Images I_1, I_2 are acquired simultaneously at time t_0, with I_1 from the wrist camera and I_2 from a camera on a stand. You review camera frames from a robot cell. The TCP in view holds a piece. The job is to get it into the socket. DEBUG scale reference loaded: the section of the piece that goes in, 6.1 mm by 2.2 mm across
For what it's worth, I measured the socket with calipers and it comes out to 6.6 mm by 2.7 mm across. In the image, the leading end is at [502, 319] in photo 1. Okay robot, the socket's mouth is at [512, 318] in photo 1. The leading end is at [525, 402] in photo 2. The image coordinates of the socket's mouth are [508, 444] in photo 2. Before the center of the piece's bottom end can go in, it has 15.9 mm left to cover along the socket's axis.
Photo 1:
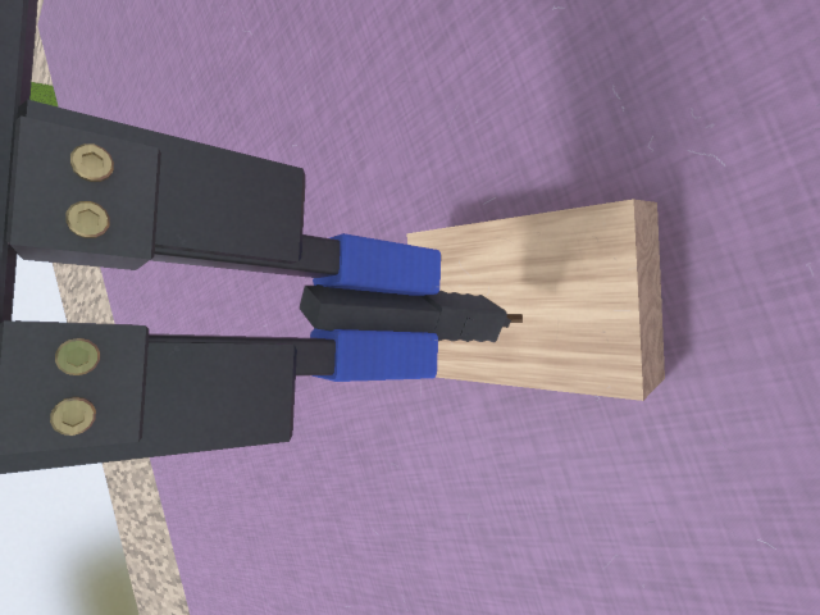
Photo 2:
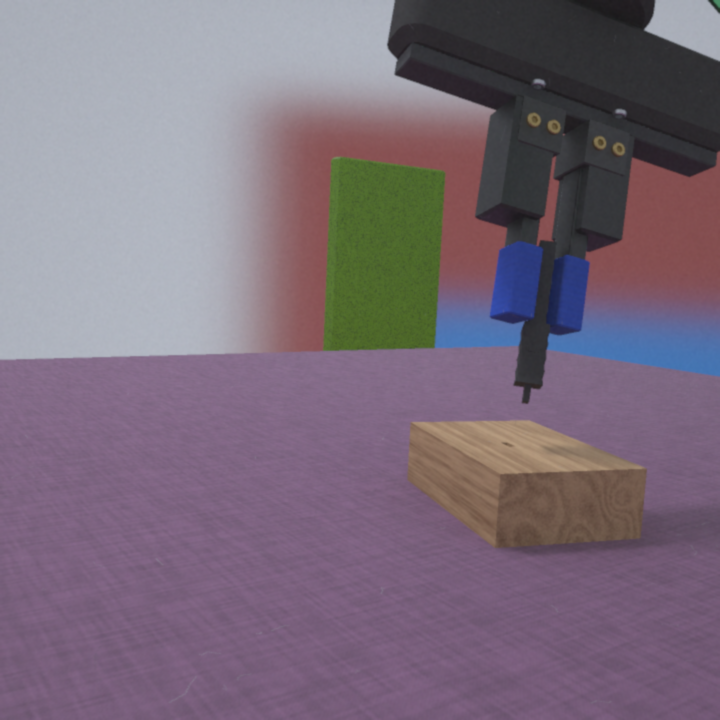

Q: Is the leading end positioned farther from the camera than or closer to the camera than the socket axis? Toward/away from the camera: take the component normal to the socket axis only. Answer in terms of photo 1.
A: Closer
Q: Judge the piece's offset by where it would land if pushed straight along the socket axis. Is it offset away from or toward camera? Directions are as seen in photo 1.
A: Toward
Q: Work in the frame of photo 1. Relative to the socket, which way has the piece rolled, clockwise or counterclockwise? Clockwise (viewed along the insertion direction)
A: Clockwise
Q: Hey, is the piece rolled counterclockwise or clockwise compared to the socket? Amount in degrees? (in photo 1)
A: 25.5 degrees clockwise
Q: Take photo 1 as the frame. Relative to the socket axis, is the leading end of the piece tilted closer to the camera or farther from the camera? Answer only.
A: Closer
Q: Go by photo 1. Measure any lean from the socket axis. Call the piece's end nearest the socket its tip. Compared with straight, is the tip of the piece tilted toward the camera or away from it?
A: The tip is tilted 9.6° toward the camera.
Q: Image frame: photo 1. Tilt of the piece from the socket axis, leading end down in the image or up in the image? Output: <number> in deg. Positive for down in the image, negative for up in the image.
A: 14.2
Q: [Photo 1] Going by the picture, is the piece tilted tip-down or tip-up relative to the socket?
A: tip-down
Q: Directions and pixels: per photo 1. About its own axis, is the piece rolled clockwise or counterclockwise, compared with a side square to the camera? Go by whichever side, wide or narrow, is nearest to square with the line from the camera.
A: Clockwise
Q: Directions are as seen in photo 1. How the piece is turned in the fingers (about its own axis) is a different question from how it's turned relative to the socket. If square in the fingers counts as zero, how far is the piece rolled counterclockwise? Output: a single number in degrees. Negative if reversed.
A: -26.5
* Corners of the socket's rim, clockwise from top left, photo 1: [503, 314], [522, 314], [523, 322], [503, 322]
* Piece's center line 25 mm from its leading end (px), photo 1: [431, 314]
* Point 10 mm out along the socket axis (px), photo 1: [496, 323]
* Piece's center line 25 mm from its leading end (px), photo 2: [535, 331]
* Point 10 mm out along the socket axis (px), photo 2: [510, 416]
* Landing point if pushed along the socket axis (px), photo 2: [522, 448]
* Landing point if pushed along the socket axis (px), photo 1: [529, 311]
